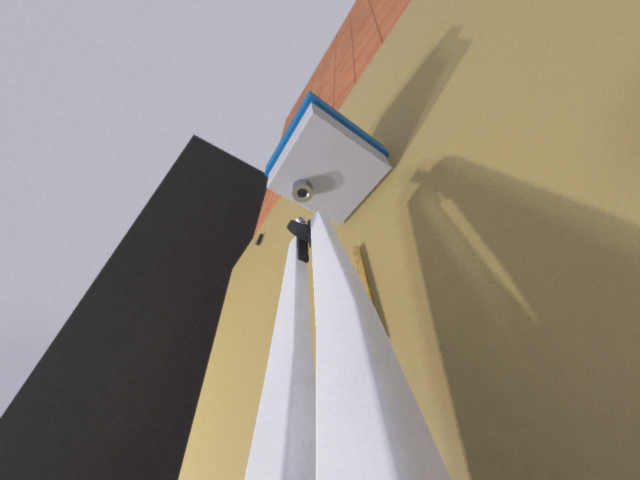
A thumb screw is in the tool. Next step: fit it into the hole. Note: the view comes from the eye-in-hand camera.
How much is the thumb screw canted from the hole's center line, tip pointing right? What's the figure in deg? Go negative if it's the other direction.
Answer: -10.3
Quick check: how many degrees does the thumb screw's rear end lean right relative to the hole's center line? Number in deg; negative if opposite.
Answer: 10.3
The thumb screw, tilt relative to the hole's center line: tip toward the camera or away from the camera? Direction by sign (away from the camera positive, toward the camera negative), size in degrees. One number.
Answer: 16.2
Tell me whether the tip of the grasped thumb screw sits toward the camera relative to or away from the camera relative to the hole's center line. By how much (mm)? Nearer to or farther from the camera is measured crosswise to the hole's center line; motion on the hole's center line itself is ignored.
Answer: 1.5 mm toward
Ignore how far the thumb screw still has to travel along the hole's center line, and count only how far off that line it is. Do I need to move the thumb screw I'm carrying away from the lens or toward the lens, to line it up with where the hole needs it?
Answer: I need to move it away from the lens.
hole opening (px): [302, 193]
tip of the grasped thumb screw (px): [299, 221]
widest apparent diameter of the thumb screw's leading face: 10 px
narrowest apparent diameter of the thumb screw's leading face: 9 px
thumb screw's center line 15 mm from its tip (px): [305, 232]
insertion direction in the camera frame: [-0.07, -0.66, 0.74]
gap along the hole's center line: 31.8 mm
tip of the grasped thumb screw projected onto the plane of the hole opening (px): [299, 191]
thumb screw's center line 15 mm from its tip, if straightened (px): [300, 239]
